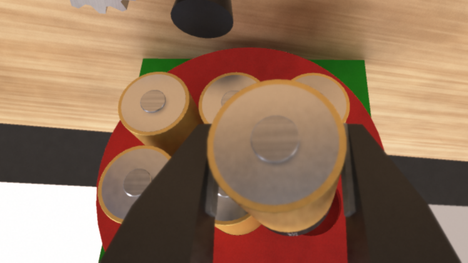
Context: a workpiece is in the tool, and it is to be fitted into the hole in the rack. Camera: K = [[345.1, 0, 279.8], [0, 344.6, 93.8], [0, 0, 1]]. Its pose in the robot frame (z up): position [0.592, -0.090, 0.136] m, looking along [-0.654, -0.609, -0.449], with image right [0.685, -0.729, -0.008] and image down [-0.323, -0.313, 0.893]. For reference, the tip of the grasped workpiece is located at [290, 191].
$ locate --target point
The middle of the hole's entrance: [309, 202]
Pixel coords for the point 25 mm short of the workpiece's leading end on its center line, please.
[286, 175]
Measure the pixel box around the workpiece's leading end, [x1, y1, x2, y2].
[249, 150, 333, 235]
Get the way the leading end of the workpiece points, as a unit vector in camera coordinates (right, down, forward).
[0.09, 0.45, 0.89]
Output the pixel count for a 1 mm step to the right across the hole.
1.9
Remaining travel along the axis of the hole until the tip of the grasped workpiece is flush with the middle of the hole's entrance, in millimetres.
Can't tell exactly when looking along the axis: probably 36 to 56 mm. A side view would settle it.
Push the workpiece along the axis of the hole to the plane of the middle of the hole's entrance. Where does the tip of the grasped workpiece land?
[288, 210]
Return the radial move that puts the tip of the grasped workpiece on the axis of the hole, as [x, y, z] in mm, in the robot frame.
[7.8, -8.3, -4.2]
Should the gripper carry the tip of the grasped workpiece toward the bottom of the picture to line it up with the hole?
no
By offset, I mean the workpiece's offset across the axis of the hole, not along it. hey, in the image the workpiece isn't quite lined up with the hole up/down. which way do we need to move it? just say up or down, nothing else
up
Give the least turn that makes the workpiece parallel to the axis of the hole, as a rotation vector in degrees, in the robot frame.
[0, 0, -5]
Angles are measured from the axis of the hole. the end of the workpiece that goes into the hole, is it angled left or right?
right
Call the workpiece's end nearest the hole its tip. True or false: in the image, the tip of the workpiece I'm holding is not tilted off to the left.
True
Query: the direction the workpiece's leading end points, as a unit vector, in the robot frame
[-0.67, -0.74, 0.00]
